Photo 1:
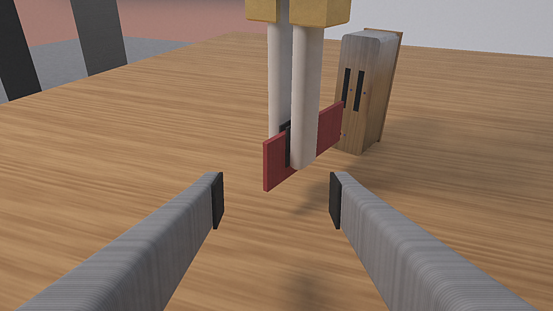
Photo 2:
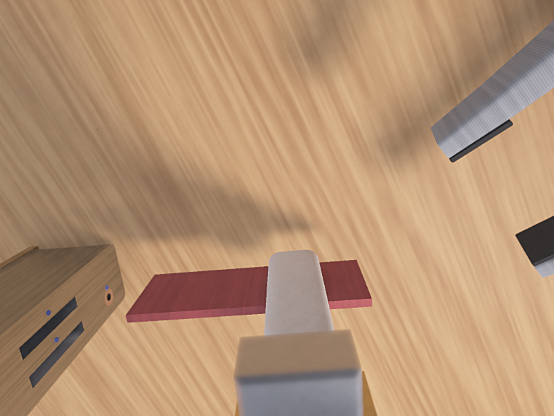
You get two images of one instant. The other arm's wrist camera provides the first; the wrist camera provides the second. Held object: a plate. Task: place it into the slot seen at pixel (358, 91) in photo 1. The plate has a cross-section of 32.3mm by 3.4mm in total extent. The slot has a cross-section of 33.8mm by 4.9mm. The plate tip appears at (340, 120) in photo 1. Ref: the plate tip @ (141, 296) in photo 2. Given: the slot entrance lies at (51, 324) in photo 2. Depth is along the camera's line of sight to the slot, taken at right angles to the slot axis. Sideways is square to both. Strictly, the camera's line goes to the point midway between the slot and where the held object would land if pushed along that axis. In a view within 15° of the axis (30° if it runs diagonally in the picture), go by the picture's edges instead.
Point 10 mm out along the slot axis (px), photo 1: (353, 94)
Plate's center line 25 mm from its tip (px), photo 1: (323, 131)
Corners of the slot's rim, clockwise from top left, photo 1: (359, 70), (364, 71), (358, 111), (352, 110)
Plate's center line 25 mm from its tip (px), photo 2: (200, 292)
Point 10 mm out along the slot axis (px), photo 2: (76, 323)
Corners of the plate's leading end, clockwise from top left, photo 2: (154, 274), (155, 281), (126, 322), (125, 315)
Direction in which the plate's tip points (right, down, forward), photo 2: [-1.00, 0.08, 0.06]
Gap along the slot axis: 2.90 cm
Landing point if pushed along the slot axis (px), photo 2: (75, 300)
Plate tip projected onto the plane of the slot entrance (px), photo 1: (356, 111)

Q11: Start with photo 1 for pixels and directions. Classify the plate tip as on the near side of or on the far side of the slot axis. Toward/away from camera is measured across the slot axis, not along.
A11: Far side

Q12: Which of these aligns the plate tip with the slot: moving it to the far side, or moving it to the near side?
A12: Near side

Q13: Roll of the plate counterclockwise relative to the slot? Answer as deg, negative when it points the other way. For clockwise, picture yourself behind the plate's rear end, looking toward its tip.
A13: 1

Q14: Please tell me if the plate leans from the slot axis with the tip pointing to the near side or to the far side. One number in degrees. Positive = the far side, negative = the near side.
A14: 0

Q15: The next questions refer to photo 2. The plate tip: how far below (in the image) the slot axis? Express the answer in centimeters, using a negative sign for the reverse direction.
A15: -0.89

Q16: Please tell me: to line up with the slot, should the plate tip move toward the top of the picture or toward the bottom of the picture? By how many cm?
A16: 0.89 cm down
